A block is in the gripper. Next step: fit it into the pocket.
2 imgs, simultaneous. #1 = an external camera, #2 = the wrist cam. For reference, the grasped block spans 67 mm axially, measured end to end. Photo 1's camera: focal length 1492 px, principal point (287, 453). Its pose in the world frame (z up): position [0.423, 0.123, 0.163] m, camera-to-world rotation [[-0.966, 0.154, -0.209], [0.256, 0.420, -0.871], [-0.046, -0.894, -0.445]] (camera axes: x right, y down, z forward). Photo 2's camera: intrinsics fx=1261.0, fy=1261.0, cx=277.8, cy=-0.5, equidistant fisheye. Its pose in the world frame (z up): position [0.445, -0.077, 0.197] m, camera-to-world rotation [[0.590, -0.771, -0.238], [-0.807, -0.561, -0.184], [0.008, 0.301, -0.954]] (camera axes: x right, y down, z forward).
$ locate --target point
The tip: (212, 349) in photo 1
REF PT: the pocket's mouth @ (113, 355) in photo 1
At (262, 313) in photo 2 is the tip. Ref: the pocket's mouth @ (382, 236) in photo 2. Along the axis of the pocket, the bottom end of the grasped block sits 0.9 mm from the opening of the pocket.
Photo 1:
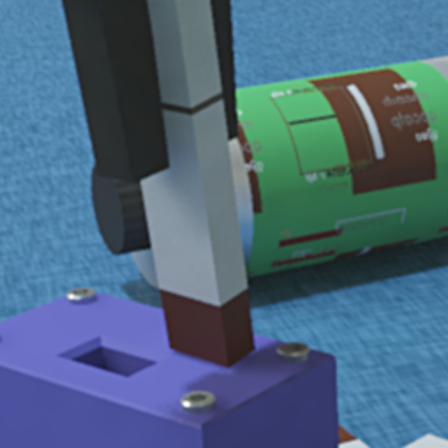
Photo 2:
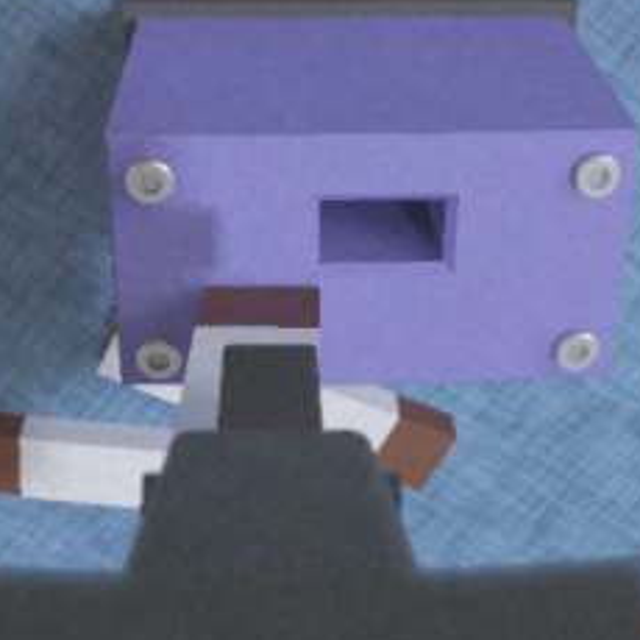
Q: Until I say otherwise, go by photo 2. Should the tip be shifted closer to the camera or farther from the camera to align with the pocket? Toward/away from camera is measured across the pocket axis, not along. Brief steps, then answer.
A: Photo 2: tip at (262, 313), pocket at (382, 236)
Photo 1: tip at (212, 349), pocket at (113, 355)
Let g be the gap along the axis, d the offset away from photo 2's camera, and s the offset to the right in photo 2
s ≈ -16.0 mm
In photo 2 it looks 7.1 mm out along the axis: 0.48 g + 0.87 d + 0.09 s = 7.1
In photo 1 it looks -0.6 mm out along the axis: 0.93 g + 0.28 d + 0.26 s = -0.6
Solving: g = 1.0 mm, d = 9.2 mm
=> Closer

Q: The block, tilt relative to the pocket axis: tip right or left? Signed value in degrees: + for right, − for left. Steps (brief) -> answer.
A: Tip at (262, 313)
10 mm back along its center line: (258, 346)
If it were straight, that would be at (261, 356)
The difference has a component of 2.2 px left
At about 8.29 px/mm, that's 2.2 / 8.29 = 0.3 mm
Its tail end leans asin(0.3 / 10) = 2° that way, so its tip points right
=> 2

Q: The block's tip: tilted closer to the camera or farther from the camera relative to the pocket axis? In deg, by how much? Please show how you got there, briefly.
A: If it were straight, the block would be seen about 32° from end-on
It's seen about 24° from end-on
Its tail end leans 32 - 24 = 8° closer to the camera, so its tip points farther from the camera
=> 8° farther

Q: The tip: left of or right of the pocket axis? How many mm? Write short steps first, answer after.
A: Tip at (262, 313), pocket at (382, 236)
Gap along the axis ≈ 0.9 mm
Pushed straight in, it lands at (262, 309)
Its miss has a component of 126.2 px left
Scale that way ≈ 7.91 px/mm
Offset = 126.2 / 7.91 = 16.0 mm
=> 16.0 mm left

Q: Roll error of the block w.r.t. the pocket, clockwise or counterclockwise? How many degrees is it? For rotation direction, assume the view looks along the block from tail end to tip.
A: 0°

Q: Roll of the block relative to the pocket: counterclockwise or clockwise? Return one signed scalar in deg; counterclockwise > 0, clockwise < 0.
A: 0
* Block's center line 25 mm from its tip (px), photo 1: (193, 225)
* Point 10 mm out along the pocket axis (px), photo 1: (108, 305)
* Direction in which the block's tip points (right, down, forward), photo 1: [0.10, 0.83, 0.56]
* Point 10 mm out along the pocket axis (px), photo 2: (389, 276)
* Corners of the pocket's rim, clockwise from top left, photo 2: (319, 204), (447, 203), (444, 266), (318, 268)
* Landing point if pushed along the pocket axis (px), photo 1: (212, 354)

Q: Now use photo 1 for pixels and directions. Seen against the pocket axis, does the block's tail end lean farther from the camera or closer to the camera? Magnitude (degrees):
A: 7° closer

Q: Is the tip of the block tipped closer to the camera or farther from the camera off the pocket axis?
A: Farther
